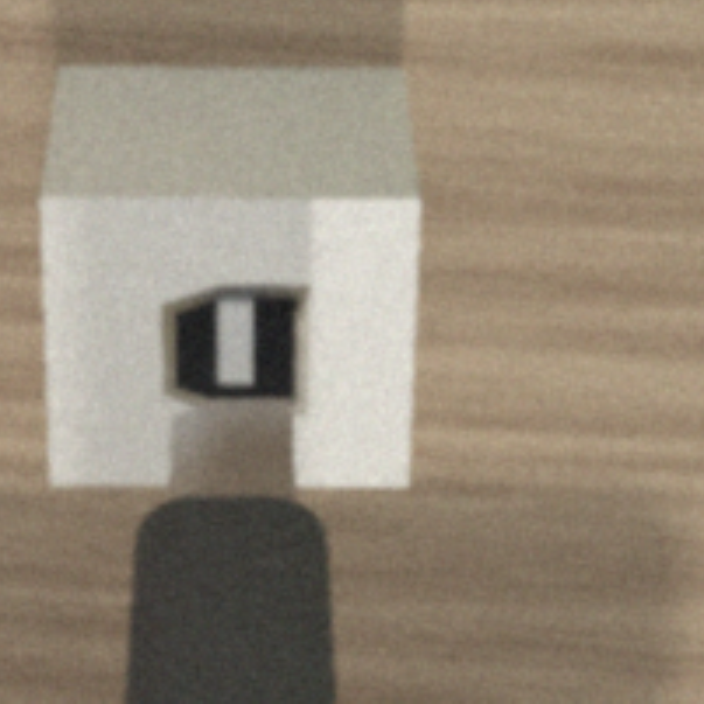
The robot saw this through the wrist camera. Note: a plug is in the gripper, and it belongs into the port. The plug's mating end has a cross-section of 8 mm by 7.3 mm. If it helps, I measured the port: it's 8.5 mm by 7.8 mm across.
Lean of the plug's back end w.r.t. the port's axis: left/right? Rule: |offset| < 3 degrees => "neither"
neither
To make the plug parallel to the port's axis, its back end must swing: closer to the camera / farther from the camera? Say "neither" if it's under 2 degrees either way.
neither
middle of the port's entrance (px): (235, 350)
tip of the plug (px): (231, 450)
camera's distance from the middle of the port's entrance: 15.7 cm
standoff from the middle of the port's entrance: 10 mm
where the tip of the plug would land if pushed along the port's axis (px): (232, 350)
